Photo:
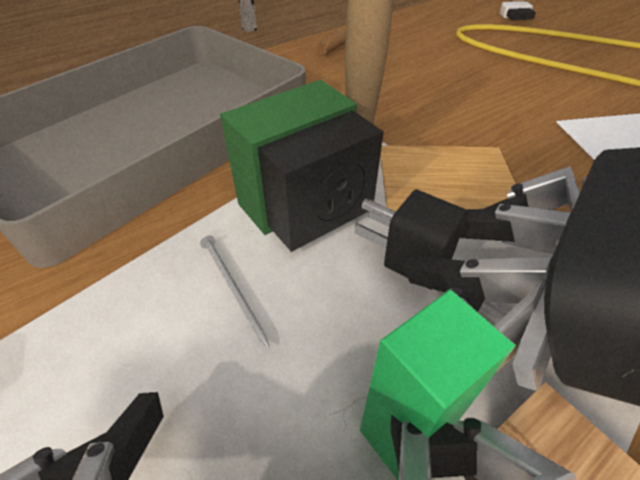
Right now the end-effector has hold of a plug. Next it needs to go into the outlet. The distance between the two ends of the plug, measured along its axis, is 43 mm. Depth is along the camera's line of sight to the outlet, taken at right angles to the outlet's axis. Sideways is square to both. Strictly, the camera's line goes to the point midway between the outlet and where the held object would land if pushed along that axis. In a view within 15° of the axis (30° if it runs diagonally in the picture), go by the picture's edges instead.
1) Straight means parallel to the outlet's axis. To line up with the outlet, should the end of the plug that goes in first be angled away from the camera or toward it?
away
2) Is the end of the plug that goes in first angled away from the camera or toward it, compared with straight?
toward
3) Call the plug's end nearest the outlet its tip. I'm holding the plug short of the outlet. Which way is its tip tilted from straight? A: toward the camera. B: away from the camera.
A
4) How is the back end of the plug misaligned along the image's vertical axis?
Tilted up
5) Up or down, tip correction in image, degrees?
Up 16°
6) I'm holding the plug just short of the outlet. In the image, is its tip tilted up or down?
Down
